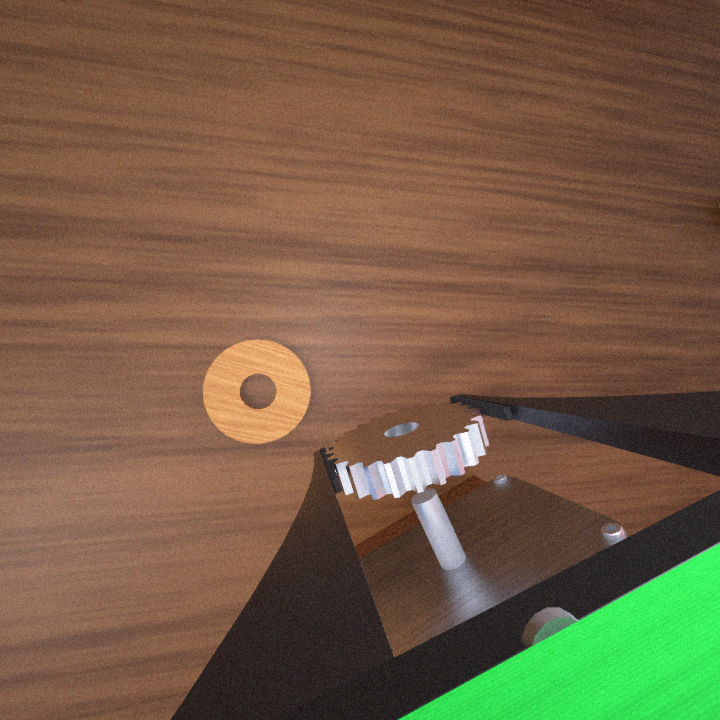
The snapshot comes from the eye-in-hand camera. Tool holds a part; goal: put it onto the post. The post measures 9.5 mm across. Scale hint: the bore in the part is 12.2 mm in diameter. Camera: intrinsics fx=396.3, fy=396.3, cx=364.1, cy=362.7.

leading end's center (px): (409, 457)
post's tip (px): (423, 496)
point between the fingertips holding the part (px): (390, 426)
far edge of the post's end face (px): (421, 490)
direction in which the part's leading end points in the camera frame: [0.29, 0.95, 0.12]
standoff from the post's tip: 14.1 mm
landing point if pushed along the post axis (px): (425, 492)
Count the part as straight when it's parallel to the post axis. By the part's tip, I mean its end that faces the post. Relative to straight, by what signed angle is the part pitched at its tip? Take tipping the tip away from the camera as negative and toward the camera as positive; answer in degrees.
-2°
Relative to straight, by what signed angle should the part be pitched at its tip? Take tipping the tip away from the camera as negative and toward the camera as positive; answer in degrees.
+2°
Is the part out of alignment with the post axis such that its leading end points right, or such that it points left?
left
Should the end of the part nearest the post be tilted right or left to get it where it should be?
right
